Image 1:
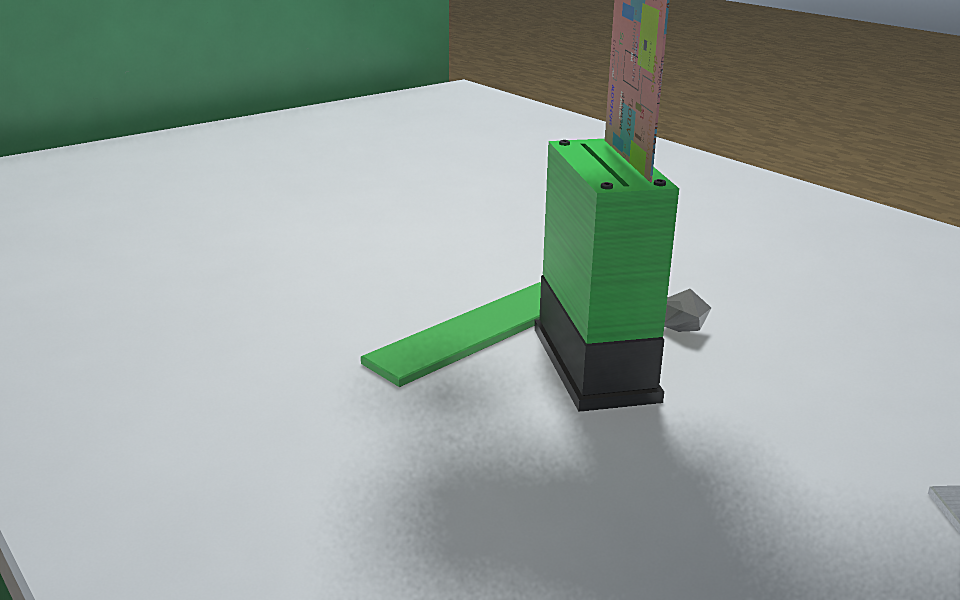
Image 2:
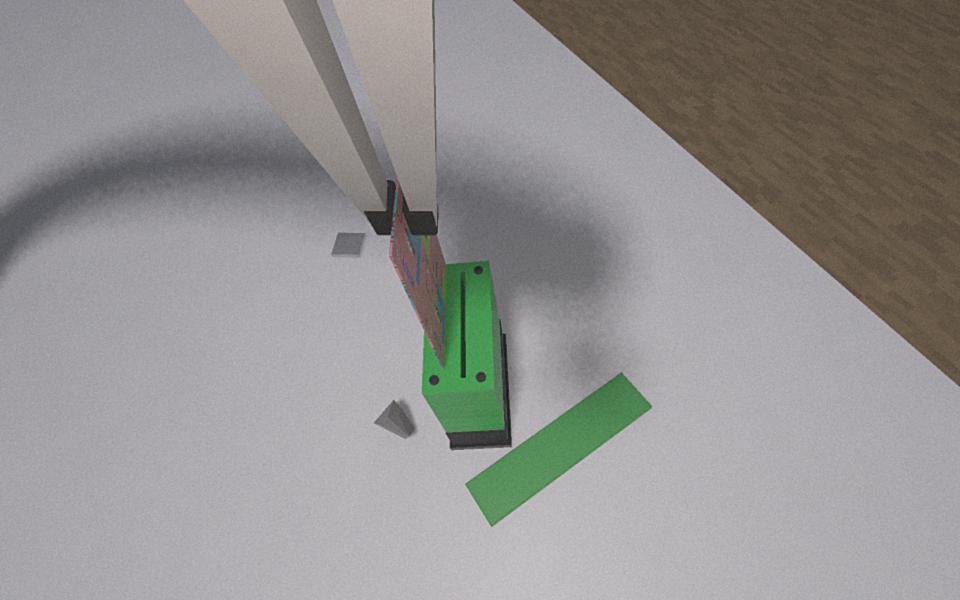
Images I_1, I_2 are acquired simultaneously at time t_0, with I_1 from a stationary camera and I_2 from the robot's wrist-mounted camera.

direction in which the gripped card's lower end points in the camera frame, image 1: [-0.01, 0.90, 0.44]
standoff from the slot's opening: 2 mm
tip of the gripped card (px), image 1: (626, 160)
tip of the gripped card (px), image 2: (444, 315)
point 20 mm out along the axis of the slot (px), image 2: (456, 299)
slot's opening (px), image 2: (463, 321)
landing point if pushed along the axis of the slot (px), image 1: (626, 164)
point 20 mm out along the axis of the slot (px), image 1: (606, 113)
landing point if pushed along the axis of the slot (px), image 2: (445, 316)
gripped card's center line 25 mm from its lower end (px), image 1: (631, 96)
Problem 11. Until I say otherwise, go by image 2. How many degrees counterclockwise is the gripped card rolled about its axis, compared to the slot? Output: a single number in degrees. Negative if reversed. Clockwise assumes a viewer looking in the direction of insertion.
-0.6
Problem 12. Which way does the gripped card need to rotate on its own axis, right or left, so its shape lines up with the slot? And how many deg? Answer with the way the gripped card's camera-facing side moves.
0.6 degrees right
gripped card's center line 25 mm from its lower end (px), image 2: (434, 286)
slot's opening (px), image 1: (603, 163)
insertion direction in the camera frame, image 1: [-0.01, 0.90, 0.44]
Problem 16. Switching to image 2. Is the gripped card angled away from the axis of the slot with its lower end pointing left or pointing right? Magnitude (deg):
0.0 degrees
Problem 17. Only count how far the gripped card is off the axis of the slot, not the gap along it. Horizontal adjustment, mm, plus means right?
7 mm
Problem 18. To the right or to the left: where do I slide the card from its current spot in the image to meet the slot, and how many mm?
To the right, 7 mm
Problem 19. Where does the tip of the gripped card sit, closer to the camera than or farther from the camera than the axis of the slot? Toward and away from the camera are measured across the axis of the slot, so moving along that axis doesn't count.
farther
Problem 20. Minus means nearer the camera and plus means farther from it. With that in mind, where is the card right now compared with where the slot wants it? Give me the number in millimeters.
+5 mm
